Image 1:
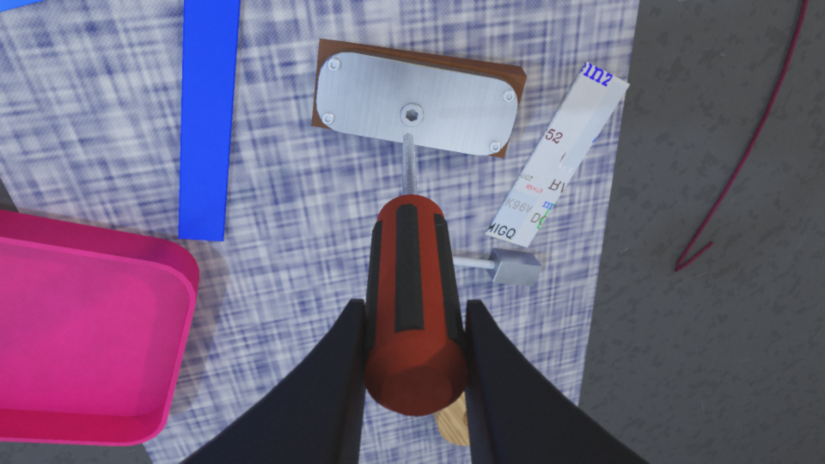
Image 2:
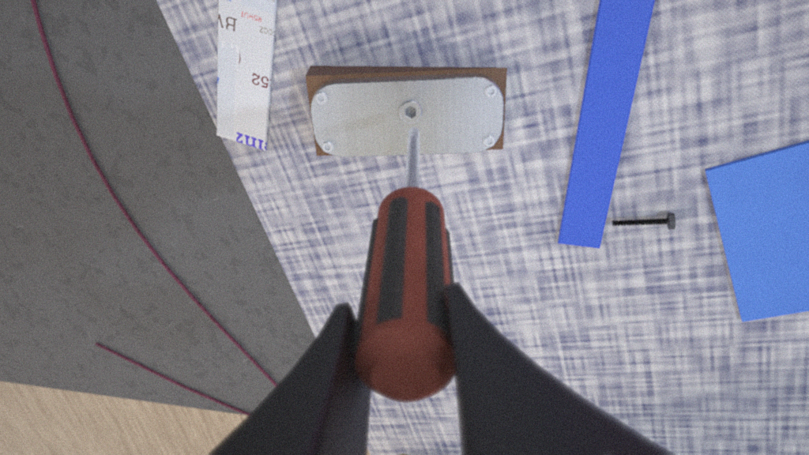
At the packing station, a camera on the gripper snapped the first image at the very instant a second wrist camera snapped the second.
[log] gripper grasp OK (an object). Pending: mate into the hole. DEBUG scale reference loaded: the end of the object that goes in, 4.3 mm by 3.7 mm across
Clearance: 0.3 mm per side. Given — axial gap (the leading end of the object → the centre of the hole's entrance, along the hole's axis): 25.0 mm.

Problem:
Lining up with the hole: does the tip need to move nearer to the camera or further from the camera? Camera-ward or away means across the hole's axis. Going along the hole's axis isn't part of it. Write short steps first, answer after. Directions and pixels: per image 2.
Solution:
Image 2: tip at (414, 131), hole at (410, 112)
Image 1: tip at (408, 138), hole at (411, 115)
Let g be the gap along the axis, d the offset away from image 2's camera, and s the offset to the right in image 2
s ≈ 1.7 mm
In image 2 it looks 6.9 mm out along the axis: 0.3 g + 0.95 d - 0.01 s = 6.9
In image 1 it looks 7.7 mm out along the axis: 0.3 g - 0.9 d - 0.3 s = 7.7
Solving: g = 25.3 mm, d = -0.7 mm
Final answer: Further
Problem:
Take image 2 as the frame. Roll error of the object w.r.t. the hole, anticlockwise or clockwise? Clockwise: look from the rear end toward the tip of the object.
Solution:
Anticlockwise
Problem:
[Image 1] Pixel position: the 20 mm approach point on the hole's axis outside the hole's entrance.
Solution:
(412, 132)
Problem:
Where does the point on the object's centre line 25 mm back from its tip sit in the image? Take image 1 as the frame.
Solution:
(408, 165)
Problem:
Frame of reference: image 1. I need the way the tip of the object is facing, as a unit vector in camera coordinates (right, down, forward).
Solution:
[-0.02, -0.49, 0.87]
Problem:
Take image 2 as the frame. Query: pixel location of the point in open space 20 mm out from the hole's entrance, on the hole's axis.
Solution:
(409, 128)
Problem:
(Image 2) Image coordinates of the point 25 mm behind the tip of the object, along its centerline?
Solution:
(413, 158)
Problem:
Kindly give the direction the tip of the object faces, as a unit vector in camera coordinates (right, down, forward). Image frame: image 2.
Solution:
[0.03, -0.50, 0.86]
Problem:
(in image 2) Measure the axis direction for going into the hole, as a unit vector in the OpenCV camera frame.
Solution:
[0.03, -0.50, 0.86]
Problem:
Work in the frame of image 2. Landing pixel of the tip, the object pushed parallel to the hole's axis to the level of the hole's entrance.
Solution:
(414, 110)
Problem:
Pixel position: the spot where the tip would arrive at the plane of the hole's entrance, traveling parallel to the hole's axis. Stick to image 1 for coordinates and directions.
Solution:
(407, 116)
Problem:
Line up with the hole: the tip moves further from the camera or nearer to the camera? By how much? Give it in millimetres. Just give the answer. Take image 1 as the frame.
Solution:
Nearer, 0.2 mm
